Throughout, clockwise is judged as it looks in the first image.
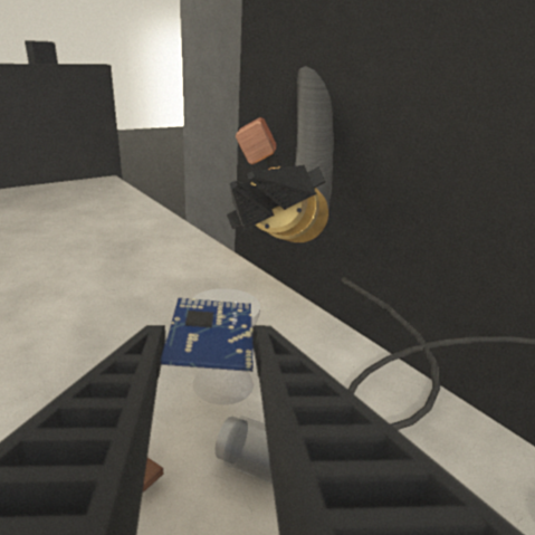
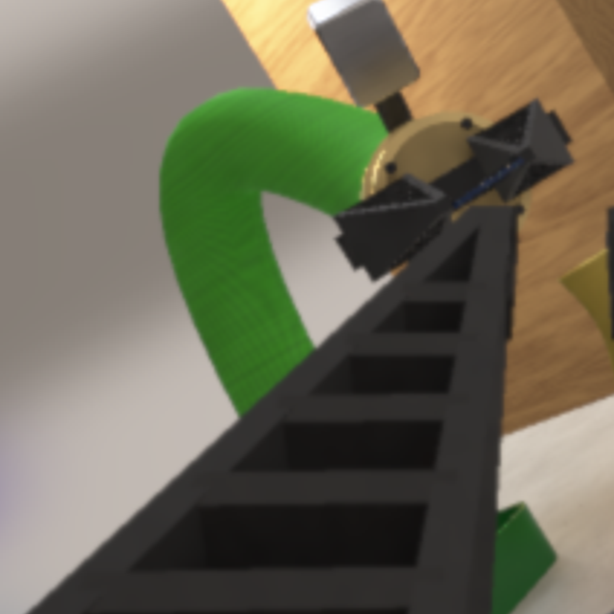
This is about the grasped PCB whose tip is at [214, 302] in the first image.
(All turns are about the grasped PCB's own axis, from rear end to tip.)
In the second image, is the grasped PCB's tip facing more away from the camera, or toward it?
Toward

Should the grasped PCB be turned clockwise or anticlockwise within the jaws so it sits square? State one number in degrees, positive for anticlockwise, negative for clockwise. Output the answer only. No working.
3
